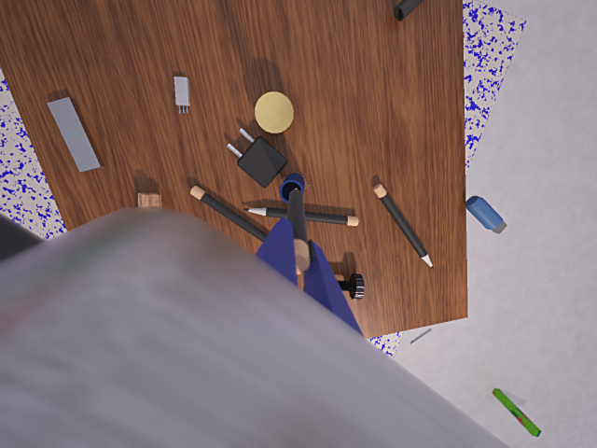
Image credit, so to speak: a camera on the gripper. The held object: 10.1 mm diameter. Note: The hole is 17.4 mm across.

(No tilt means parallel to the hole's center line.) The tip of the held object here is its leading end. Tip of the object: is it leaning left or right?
Left.

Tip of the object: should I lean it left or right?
Right.

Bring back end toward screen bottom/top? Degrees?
Toward screen top, 3°

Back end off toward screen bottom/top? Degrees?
Toward screen bottom, 3°

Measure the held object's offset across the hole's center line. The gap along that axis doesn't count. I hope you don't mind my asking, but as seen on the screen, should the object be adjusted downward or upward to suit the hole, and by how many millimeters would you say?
Downward, 4 mm

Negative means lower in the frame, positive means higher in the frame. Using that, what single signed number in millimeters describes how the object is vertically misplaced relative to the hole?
+4 mm

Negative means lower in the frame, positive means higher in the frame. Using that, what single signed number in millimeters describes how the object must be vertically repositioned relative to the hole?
-4 mm

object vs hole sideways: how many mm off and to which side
5 mm, right
